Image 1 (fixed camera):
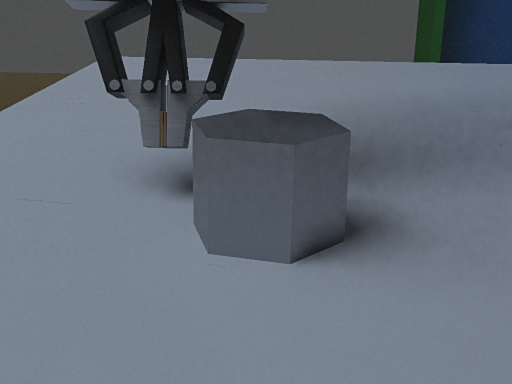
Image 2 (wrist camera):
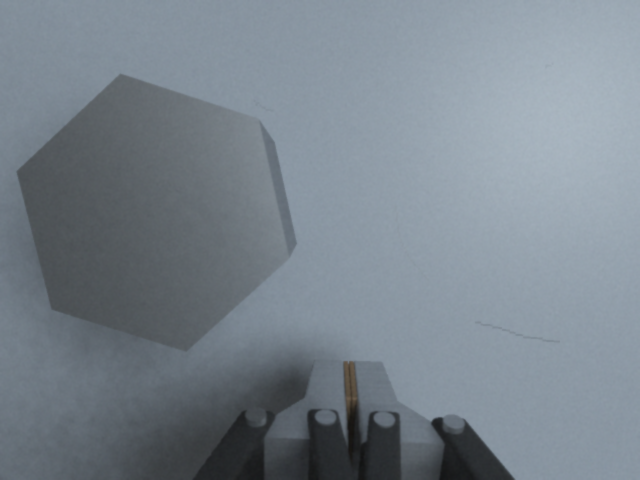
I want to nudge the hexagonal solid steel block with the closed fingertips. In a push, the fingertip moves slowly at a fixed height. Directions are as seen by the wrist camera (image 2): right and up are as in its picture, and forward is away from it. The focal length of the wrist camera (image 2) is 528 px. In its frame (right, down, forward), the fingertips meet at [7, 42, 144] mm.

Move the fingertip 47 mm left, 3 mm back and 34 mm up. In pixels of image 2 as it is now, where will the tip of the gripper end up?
[171, 270]

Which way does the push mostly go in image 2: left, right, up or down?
left

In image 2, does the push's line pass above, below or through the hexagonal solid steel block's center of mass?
Below it

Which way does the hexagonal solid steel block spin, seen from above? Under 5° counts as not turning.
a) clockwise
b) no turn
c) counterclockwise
a
